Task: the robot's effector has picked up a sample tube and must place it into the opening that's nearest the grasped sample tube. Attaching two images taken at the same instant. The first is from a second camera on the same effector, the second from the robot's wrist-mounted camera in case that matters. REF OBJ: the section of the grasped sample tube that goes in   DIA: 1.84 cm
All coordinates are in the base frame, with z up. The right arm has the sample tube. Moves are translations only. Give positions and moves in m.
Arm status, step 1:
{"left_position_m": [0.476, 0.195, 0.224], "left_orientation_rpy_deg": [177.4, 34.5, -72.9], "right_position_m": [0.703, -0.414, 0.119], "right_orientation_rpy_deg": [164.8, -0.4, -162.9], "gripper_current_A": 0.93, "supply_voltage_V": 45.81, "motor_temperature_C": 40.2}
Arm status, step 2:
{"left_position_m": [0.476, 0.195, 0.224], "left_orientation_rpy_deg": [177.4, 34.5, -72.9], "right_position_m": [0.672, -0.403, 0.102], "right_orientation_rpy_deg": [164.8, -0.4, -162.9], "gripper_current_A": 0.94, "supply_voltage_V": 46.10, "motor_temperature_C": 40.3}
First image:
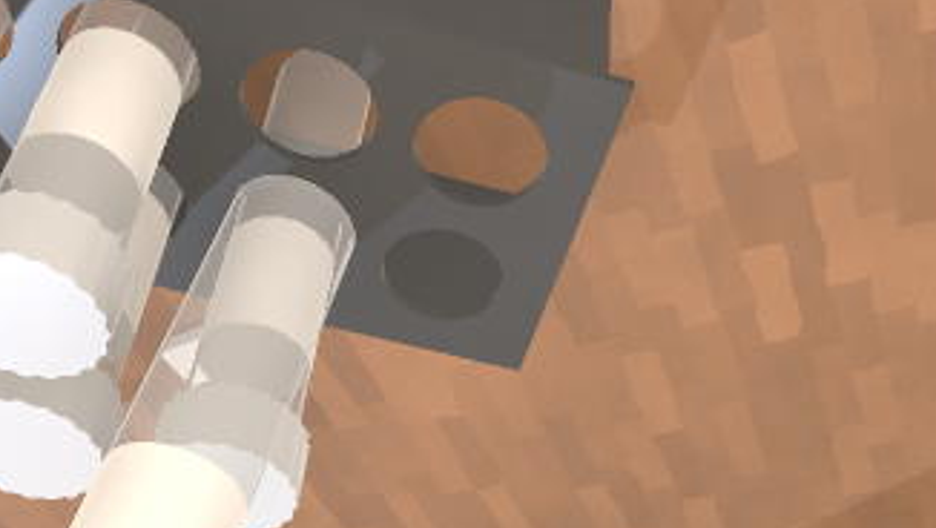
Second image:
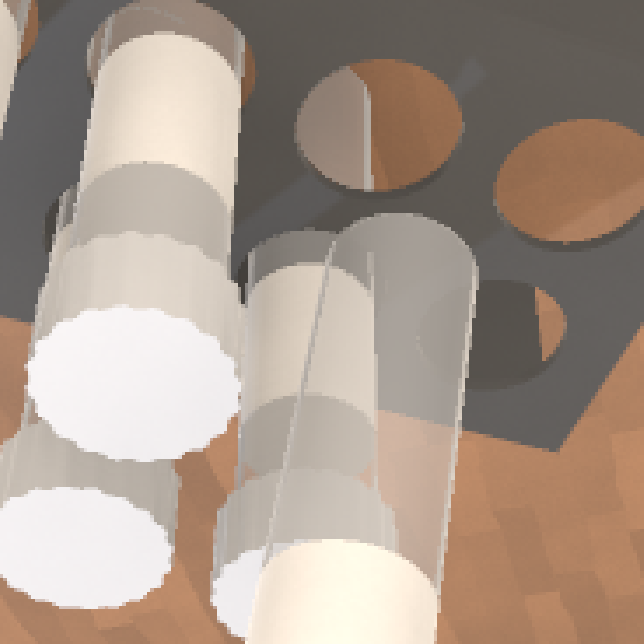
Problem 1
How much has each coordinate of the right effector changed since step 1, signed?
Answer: [-0.031, 0.011, -0.017]

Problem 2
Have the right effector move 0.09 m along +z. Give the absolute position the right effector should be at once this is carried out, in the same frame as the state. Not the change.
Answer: [0.672, -0.403, 0.192]
